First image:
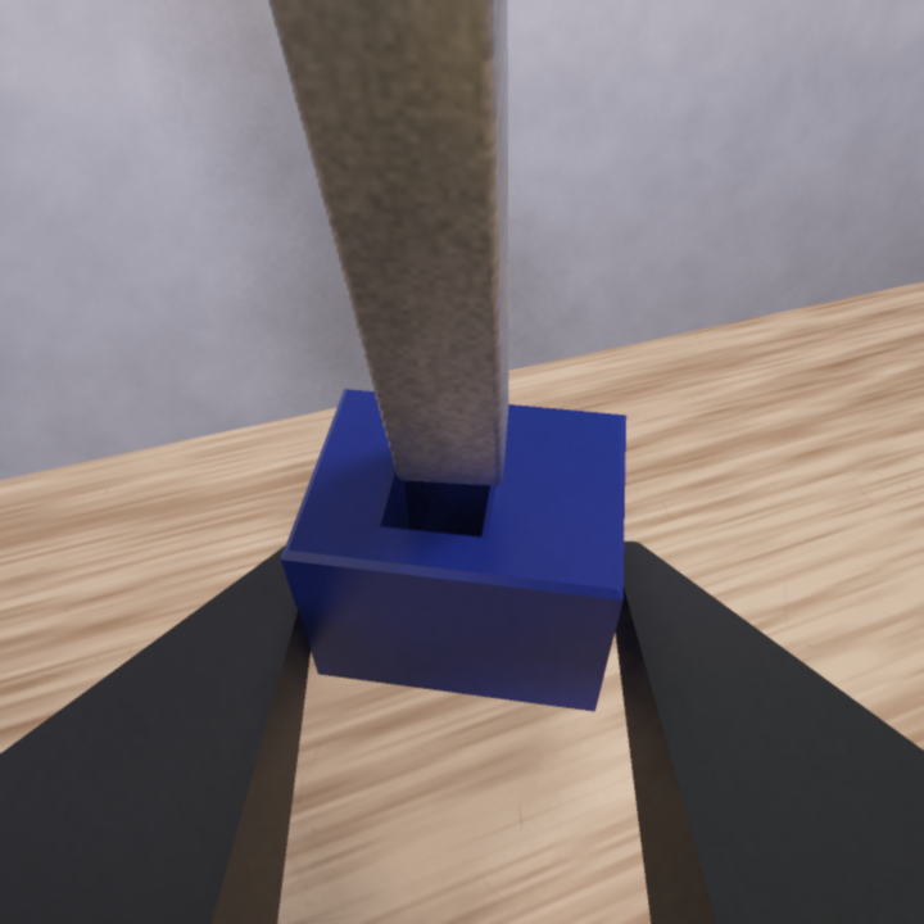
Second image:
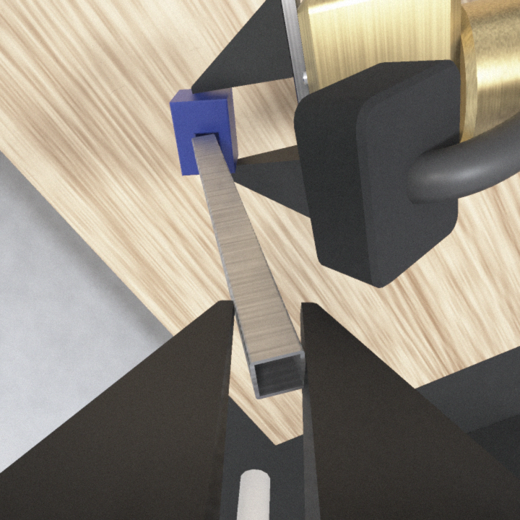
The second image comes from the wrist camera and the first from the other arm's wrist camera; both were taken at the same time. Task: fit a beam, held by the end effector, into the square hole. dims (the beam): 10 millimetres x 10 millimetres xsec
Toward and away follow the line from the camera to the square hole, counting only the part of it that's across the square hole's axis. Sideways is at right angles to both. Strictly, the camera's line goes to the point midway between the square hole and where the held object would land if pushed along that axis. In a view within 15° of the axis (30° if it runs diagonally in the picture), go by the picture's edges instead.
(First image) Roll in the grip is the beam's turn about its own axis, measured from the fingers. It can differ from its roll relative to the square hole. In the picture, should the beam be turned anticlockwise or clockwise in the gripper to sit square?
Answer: clockwise
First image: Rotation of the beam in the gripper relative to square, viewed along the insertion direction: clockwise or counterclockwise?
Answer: Counterclockwise
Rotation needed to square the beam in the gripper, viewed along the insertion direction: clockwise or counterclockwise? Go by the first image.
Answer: Clockwise
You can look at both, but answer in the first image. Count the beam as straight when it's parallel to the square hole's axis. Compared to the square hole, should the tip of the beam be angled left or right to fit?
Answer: Left.
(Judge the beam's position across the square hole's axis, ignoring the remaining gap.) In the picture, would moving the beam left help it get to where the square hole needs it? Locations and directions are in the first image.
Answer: Yes
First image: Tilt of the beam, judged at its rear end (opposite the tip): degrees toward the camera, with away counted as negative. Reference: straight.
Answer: 13°
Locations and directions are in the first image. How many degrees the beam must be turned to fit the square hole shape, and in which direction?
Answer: 3° clockwise
